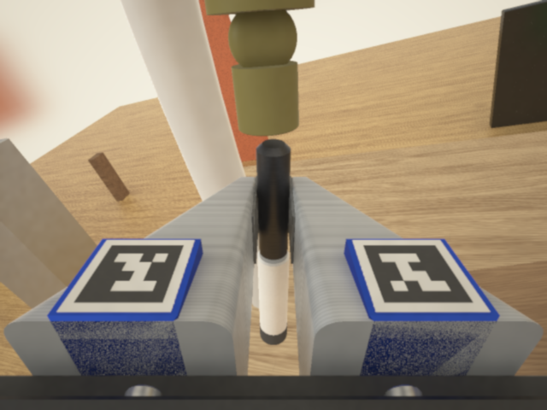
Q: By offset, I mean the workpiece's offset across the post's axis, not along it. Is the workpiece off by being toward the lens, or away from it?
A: Away from the lens, 2 mm.
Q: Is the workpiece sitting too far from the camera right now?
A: Yes
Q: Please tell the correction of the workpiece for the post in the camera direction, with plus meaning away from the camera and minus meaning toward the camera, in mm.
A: -2 mm
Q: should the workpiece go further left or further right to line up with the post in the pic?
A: further right
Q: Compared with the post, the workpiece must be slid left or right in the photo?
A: Right
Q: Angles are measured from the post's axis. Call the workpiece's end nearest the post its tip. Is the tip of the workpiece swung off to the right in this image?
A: Yes.
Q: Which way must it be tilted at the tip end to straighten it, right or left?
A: left
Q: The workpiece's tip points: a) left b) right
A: b
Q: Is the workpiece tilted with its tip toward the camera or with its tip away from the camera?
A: It's tilted 4° with its tip toward the camera.
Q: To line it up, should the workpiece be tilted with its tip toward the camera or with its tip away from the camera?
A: Tilt it 4° with its tip away from the camera.
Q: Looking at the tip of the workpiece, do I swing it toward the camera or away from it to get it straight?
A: Away
